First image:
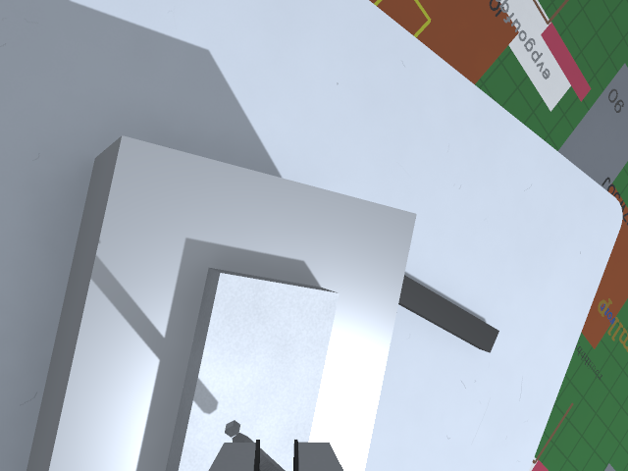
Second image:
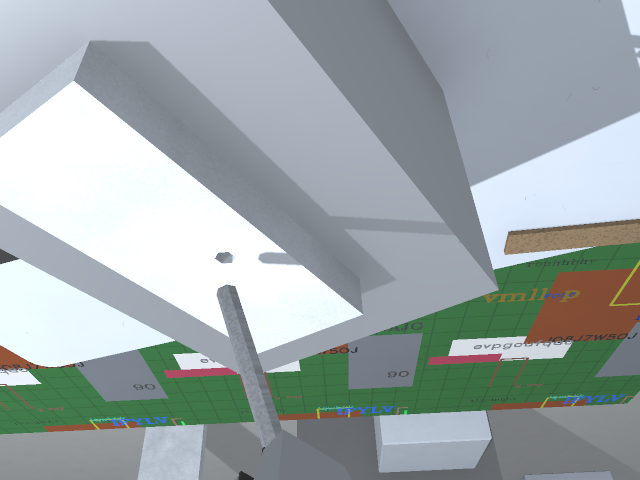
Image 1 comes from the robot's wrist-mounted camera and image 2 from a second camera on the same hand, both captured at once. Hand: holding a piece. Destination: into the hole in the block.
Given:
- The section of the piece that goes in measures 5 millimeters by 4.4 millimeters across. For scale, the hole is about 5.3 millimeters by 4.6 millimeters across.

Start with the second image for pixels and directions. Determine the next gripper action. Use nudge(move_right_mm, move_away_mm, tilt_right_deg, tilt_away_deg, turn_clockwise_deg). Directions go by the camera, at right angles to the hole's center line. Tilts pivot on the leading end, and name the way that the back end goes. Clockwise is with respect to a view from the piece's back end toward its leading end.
nudge(-0.8, 0.6, -19, -1, 11)
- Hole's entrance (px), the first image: x=232, y=428
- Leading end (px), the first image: x=240, y=441
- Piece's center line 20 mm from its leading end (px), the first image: x=250, y=453
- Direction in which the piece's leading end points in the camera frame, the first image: [-0.26, 0.21, 0.94]
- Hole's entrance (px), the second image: x=225, y=257
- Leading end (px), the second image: x=225, y=289
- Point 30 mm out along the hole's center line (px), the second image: x=215, y=366
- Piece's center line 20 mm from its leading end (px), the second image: x=248, y=362
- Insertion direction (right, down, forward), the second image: [-0.03, -0.78, 0.63]
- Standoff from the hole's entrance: 10 mm
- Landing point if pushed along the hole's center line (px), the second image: x=228, y=256
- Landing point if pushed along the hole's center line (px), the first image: x=229, y=428
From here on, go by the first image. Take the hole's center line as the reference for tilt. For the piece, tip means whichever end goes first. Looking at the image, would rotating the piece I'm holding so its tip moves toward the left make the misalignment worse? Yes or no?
No
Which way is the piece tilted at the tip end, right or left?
Right
